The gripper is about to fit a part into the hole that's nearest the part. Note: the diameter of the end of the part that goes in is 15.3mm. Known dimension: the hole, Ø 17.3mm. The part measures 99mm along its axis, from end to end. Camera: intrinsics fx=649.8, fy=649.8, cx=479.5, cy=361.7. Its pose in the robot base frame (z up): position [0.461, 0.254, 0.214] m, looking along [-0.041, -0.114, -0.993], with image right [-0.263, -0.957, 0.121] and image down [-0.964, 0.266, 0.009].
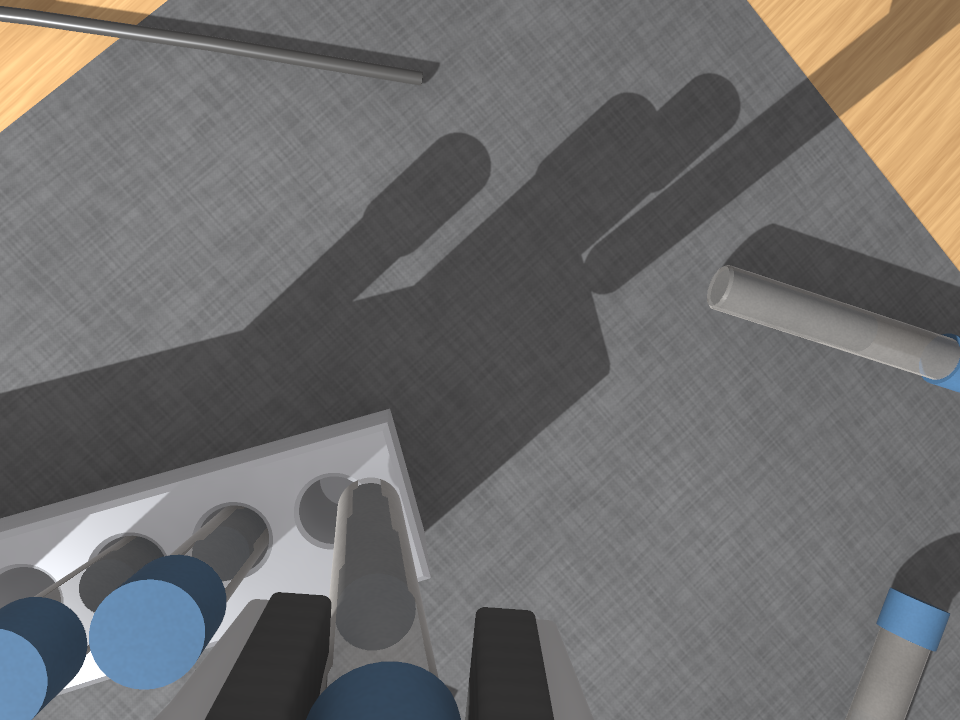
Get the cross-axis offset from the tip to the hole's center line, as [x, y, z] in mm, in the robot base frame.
[0.0, 9.8, 0.0]

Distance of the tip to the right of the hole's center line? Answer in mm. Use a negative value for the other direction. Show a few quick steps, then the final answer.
Tip at (369, 506), hole at (333, 511)
Gap along the axis ≈ 7.6 mm
Pushed straight in, it lands at (370, 500)
Its miss has a component of 37.8 px to the right
Scale that way ≈ 3.98 px/mm
Offset = 37.8 / 3.98 = 9.5 mm
So: 9.5

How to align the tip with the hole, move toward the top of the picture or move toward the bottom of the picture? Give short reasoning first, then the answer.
Tip at (369, 506), hole at (333, 511)
Gap along the axis ≈ 7.6 mm
Pushed straight in, it lands at (370, 500)
Its miss has a component of 10.0 px toward the top of the picture
Scale that way ≈ 3.91 px/mm
Offset = 10.0 / 3.91 = 2.6 mm
So: down

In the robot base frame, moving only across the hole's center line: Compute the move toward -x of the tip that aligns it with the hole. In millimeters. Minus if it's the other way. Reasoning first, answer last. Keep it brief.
Move to the right ≈ -9.5 mm, along [-0.27, -0.96, 0.00]
Move toward the bottom of the picture ≈ 2.6 mm, along [-0.96, 0.27, 0.00]
x: -9.5 × -0.27 + 2.6 × -0.96 = 0.1 mm
So: -0.1

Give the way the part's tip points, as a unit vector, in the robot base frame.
[0.10, 0.04, -0.99]

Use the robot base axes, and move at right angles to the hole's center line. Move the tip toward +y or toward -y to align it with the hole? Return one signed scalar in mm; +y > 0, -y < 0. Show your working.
Move to the right ≈ -9.5 mm, along [-0.27, -0.96, 0.00]
Move toward the bottom of the picture ≈ 2.6 mm, along [-0.96, 0.27, 0.00]
y: -9.5 × -0.96 + 2.6 × 0.27 = 9.8 mm
So: 9.8
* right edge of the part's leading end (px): (397, 505)
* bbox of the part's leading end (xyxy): [341, 479, 397, 534]
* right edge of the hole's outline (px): (367, 510)
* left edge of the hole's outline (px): (298, 512)
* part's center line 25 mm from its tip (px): (371, 544)
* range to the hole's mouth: 17.4 cm
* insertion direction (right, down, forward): [-0.12, -0.01, 0.99]
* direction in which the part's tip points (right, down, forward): [-0.18, -0.09, 0.98]
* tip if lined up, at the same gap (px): (330, 518)
